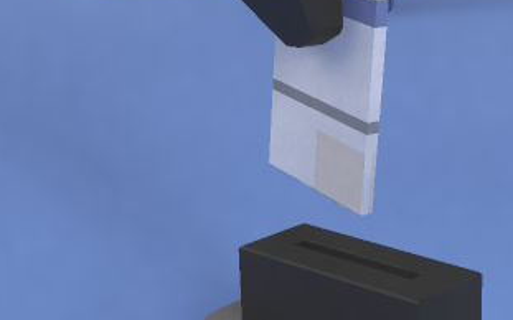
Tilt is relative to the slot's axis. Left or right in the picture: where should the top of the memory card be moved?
Left

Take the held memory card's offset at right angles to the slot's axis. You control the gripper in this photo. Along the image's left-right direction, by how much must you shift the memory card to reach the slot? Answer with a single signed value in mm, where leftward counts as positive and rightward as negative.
-5.5 mm

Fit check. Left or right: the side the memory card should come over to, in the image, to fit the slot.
Right

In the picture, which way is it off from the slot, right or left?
left

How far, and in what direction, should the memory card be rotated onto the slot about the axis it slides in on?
11 degrees counterclockwise

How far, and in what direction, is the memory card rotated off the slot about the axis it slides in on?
11 degrees clockwise

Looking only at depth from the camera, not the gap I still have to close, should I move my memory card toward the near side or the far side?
Toward the far side.

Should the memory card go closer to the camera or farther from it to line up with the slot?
Farther

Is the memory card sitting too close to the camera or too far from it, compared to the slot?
Too close

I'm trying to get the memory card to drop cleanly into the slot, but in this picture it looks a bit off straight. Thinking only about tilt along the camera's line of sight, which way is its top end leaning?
Toward the camera

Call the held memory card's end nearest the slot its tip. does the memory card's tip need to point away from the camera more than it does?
no

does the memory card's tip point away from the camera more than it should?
yes
